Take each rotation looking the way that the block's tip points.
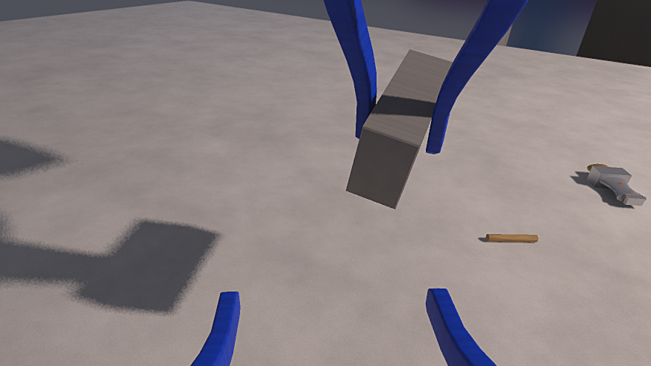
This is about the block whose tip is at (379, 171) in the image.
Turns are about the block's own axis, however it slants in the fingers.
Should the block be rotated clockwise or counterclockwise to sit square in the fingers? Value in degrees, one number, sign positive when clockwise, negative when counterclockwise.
9.4
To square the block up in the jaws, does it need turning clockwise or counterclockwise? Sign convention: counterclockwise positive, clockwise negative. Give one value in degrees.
-9.4
